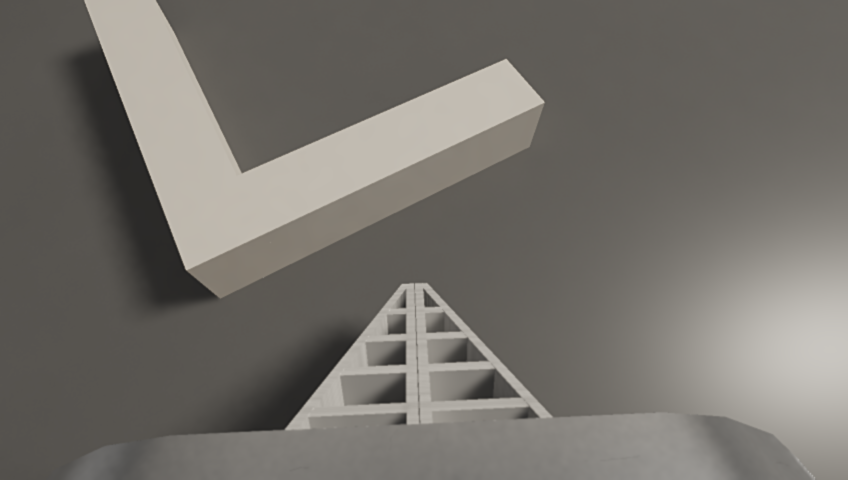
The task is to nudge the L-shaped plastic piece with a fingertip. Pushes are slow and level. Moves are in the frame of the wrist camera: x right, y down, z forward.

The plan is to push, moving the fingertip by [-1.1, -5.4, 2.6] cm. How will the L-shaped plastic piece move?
It slides, and turns counterclockwise by about 20° (seen from above).

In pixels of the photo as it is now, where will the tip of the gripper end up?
[380, 110]
